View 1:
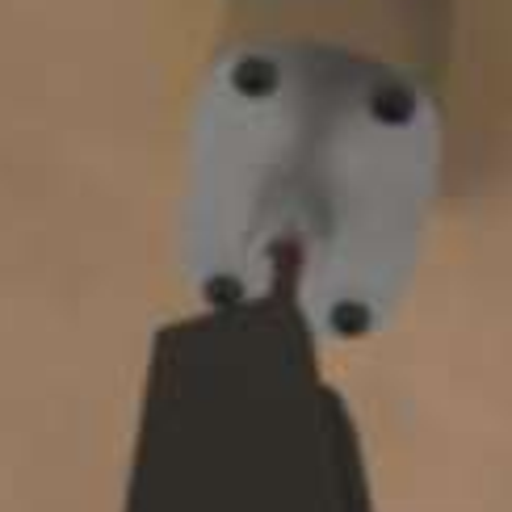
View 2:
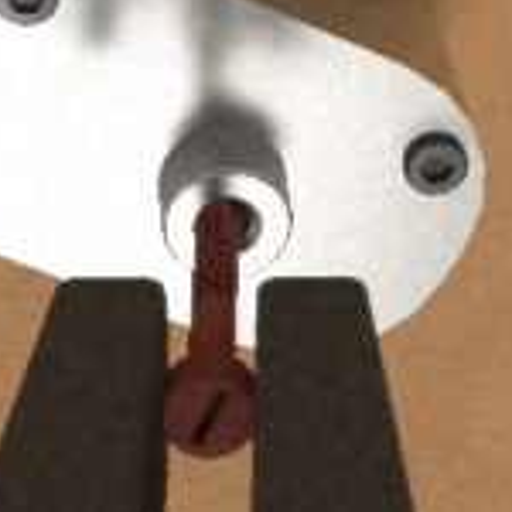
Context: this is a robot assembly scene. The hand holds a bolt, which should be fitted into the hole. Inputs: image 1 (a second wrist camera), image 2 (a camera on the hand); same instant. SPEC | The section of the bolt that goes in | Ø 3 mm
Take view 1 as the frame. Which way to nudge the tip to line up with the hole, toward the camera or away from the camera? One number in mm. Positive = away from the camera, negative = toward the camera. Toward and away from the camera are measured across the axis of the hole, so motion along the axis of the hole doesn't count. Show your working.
View 1: tip at x=287, y=254, hole at x=284, y=257
View 2: tip at x=217, y=221, hole at x=227, y=226
Let g be the gap along the axis, d the offset away from view 1's camera, and s the offset to the right in view 1
s ≈ 0.3 mm
In view 1 it looks -0.4 mm out along the axis: 0.74 g + 0.68 d = -0.4
In view 2 it looks -0.6 mm across the axis (right is positive): 0.82 d + 0.58 s = -0.6
Solving: g = 0.3 mm, d = -0.9 mm
Answer: 0.9
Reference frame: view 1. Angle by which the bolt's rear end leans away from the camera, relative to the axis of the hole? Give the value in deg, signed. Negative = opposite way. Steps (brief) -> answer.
Tip at x=287, y=254
10 mm back along its center line: x=279, y=323
If it were straight, that would be at x=272, y=332
The difference has a component of 9.5 px toward the camera
At about 7.15 px/mm, that's 9.5 / 7.15 = 1.3 mm
Its rear end leans asin(1.3 / 10) = 7° that way, so its tip points away from the camera
Answer: -7
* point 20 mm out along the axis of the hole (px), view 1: x=251, y=422
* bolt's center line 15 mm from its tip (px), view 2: x=212, y=339
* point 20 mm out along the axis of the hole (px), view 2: x=253, y=420
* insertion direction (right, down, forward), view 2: [-0.09, -0.41, 0.91]
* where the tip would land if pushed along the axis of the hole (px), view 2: x=217, y=218
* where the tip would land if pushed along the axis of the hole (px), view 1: x=288, y=251
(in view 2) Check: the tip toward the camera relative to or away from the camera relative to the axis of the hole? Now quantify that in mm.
0.8 mm toward
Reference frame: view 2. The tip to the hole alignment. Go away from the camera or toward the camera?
away
